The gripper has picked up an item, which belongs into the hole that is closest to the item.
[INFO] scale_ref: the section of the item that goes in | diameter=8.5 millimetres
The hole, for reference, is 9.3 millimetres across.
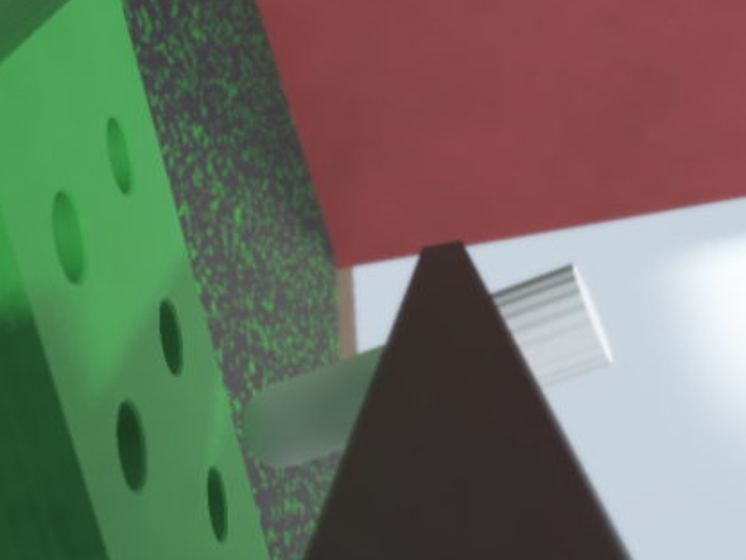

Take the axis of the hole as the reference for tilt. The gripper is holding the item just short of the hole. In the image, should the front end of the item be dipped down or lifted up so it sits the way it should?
up
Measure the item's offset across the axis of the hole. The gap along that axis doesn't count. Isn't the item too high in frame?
No
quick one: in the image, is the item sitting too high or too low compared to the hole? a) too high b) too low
b
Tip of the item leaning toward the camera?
No
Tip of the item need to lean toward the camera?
Yes
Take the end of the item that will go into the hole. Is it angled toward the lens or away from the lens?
Away from the lens
